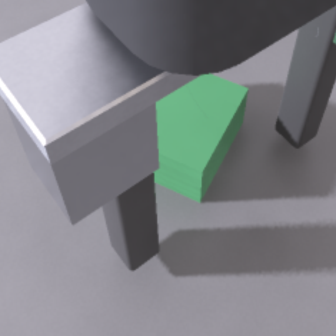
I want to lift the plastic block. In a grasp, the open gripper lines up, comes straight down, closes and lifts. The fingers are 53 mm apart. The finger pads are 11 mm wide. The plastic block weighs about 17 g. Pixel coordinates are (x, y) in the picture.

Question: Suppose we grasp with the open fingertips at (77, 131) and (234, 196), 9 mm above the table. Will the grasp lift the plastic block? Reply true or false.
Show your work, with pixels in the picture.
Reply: Way in: clear.
The fingers overlap it by 9 mm from their tips.
Width at the pads: 29 mm
Once gripped, the pads press on it head-on.
Weight: about 17 g
Center of mass: (181, 126), 15 mm horizontally from the middle of where it's gripped
The pads can hold that.
Answer: true
